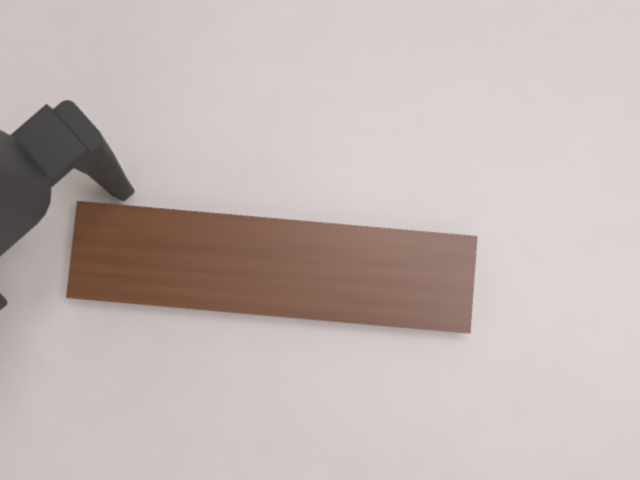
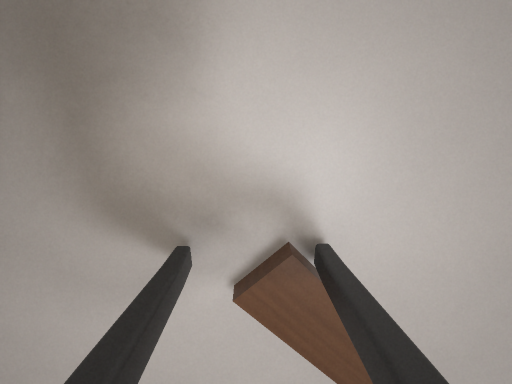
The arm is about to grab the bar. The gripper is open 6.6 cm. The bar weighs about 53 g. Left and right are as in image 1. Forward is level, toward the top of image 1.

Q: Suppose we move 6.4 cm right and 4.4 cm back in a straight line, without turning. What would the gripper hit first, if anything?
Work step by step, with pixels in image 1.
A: Path of the gripper's tip: [56, 241] to [200, 340]
Height above the table: 0.5 cm to 0.5 cm
After 0.6 cm, a finger hits the bar at [133, 208].
Answer: The bar
